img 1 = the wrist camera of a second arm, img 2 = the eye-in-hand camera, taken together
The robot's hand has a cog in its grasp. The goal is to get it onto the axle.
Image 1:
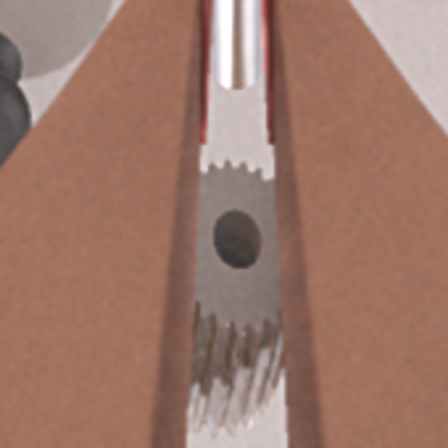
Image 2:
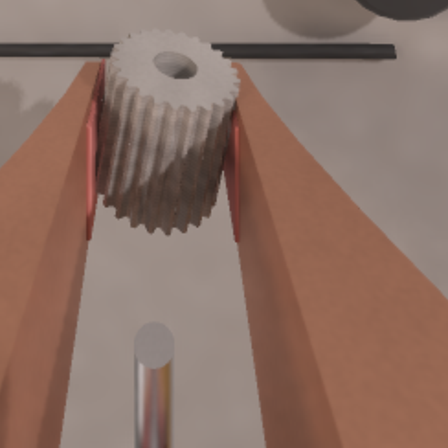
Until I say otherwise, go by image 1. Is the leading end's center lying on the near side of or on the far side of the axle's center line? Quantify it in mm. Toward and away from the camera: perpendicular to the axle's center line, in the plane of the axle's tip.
0 mm
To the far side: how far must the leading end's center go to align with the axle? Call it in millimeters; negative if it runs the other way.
0
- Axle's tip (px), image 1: x=237, y=64
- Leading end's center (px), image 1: x=237, y=238
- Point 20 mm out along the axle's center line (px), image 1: x=237, y=176
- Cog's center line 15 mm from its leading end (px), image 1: x=219, y=312
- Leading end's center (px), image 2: x=153, y=174
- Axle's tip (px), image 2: x=154, y=344
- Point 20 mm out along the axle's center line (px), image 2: x=154, y=237
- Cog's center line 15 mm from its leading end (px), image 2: x=169, y=92
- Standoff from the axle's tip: 32 mm
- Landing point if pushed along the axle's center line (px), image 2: x=153, y=344
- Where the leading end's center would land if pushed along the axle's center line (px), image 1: x=237, y=65
